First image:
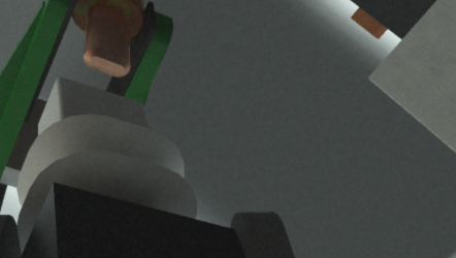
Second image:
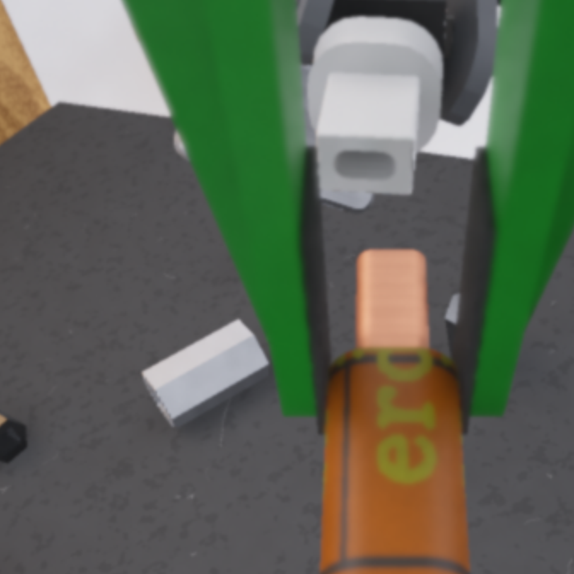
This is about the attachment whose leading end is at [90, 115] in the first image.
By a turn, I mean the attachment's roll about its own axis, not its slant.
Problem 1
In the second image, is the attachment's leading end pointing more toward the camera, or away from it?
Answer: toward
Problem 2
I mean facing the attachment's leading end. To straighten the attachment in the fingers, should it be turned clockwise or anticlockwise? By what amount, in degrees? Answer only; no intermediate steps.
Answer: clockwise, 24°
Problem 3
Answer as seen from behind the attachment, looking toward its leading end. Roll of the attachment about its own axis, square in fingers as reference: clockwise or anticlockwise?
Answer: clockwise
